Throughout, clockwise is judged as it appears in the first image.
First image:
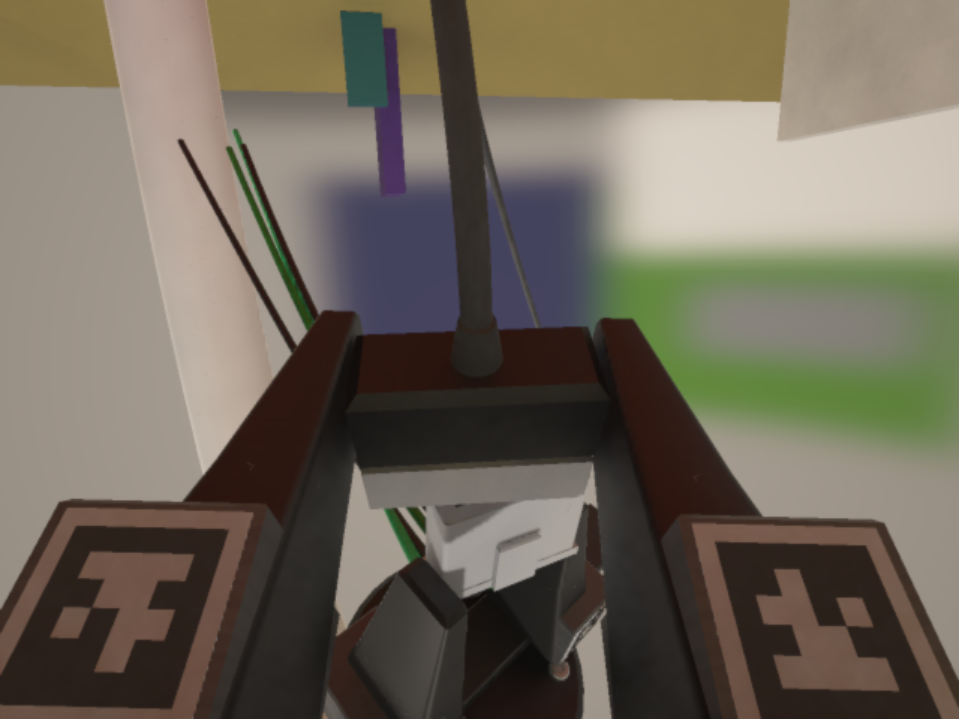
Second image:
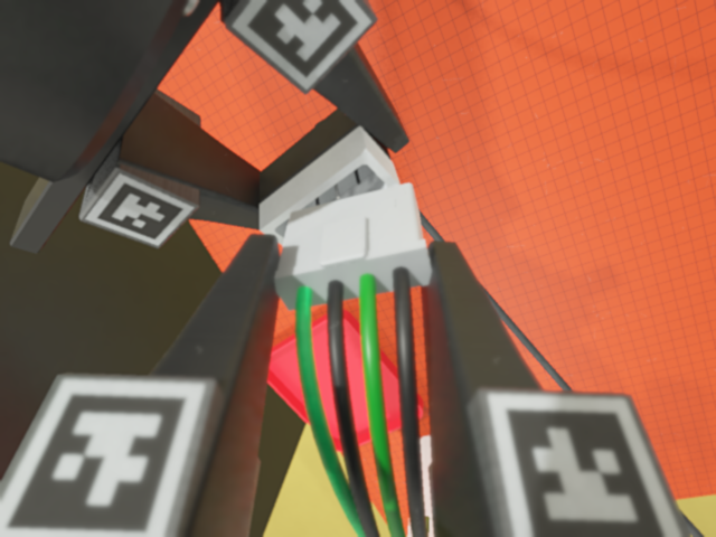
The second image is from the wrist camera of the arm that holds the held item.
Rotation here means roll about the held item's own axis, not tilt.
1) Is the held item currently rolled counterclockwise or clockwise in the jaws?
Clockwise

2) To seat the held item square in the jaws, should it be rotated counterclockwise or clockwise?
Counterclockwise

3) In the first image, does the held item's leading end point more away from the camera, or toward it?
Toward
